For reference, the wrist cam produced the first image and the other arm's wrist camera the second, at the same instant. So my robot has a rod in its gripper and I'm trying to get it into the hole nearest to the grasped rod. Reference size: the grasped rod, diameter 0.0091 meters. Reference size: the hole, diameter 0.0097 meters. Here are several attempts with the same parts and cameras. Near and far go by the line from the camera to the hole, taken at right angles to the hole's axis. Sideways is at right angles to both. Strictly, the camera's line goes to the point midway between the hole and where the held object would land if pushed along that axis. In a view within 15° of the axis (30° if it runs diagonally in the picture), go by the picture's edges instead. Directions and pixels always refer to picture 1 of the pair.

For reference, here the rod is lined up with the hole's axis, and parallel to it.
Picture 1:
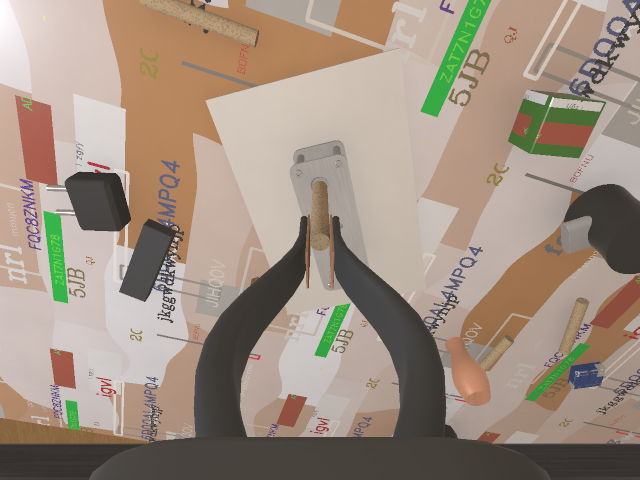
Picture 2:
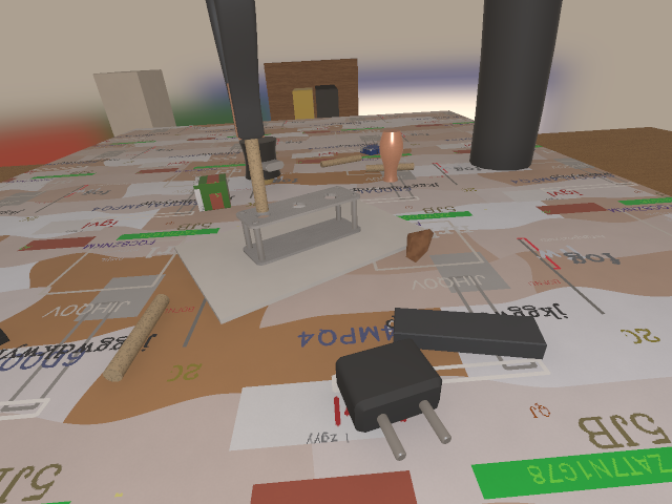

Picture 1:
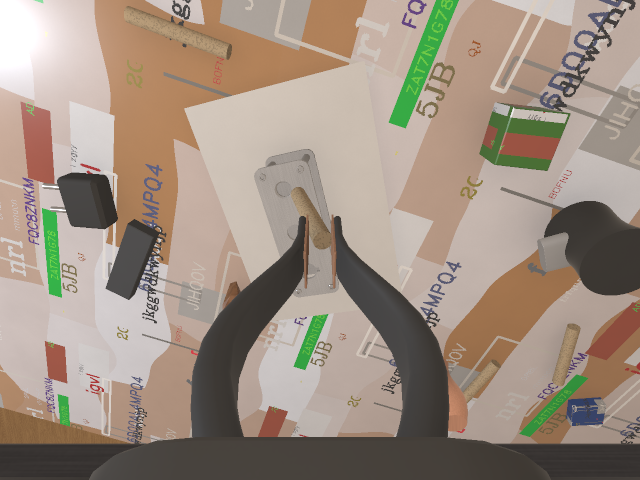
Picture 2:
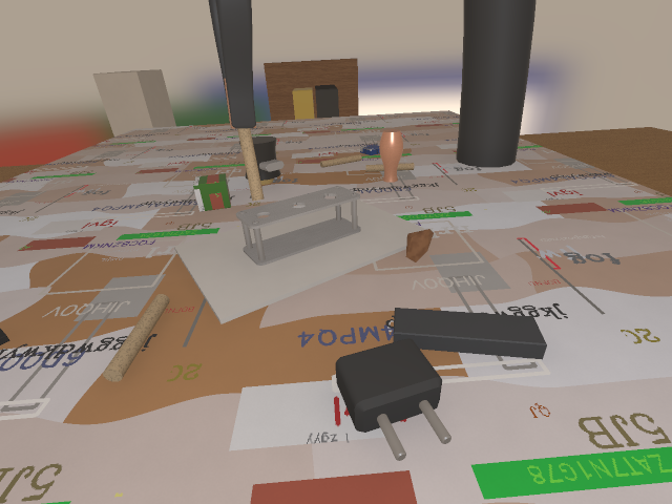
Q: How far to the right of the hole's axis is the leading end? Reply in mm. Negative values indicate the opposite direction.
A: 9
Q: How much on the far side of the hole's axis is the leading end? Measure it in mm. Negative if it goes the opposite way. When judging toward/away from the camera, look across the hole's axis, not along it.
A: -6
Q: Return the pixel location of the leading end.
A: (298, 194)

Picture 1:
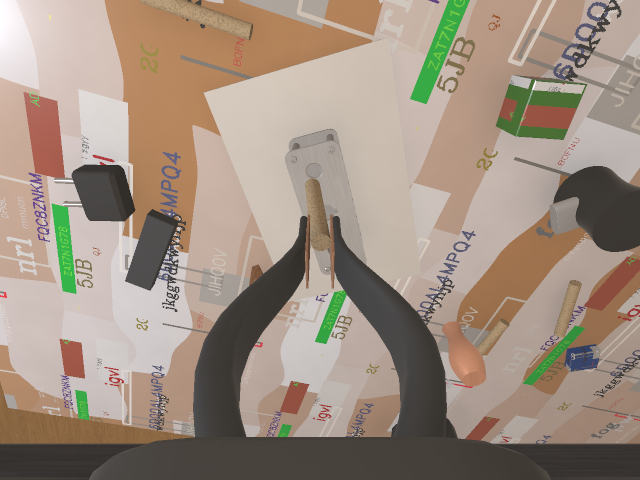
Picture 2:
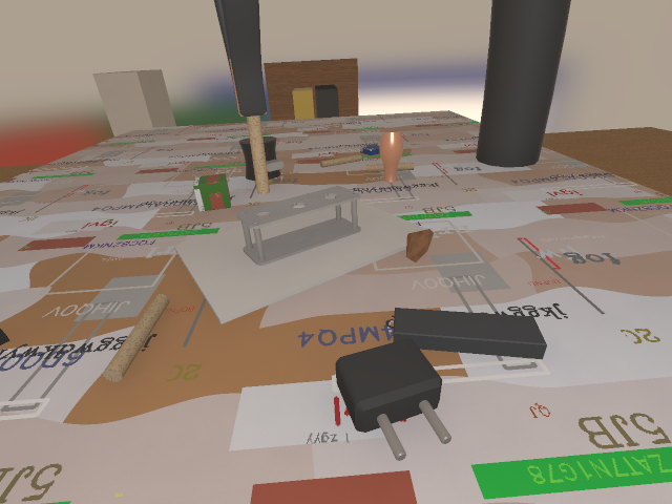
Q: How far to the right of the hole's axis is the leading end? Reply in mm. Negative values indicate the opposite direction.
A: -1
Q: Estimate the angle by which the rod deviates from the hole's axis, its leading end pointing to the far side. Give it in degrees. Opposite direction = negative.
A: -1.4
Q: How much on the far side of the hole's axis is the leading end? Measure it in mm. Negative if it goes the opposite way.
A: 3
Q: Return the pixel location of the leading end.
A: (312, 185)

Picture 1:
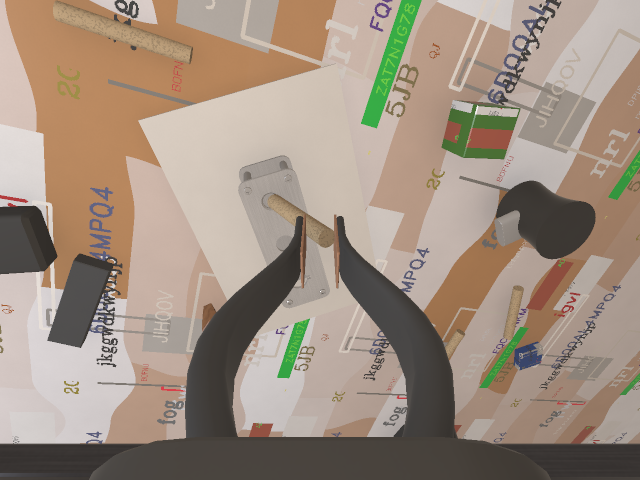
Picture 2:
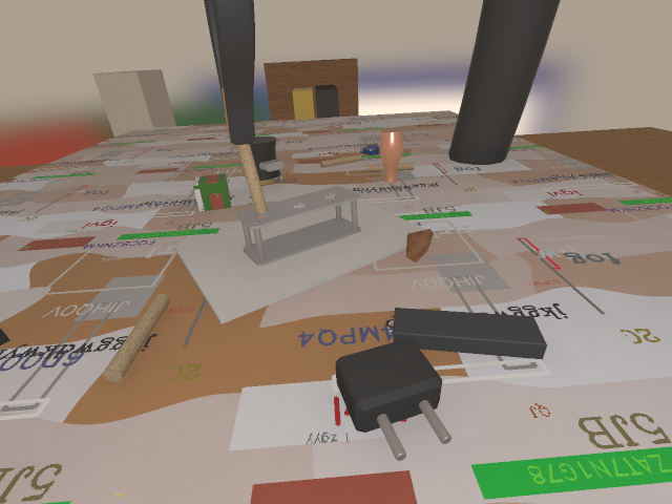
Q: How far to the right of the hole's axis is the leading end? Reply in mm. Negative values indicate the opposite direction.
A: 2
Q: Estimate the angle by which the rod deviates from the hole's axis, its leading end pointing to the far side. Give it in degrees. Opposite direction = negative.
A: 2.2
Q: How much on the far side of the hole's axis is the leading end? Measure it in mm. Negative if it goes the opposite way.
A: 0
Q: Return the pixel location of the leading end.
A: (274, 201)
